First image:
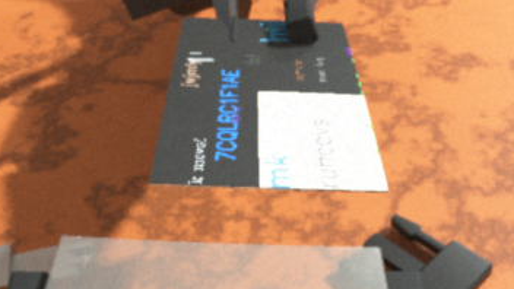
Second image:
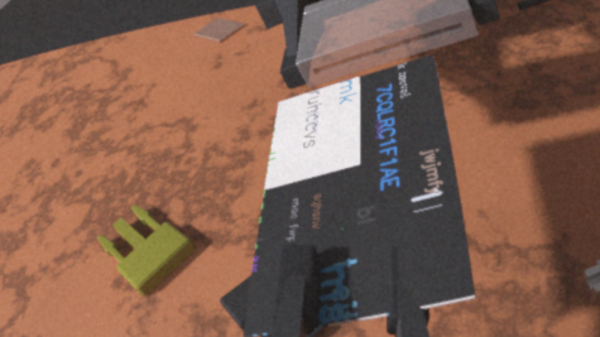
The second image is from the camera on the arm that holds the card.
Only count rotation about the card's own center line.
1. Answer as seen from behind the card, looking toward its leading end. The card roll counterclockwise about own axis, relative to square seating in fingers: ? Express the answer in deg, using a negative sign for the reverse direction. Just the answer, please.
22
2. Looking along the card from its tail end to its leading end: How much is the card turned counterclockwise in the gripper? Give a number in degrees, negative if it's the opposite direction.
22
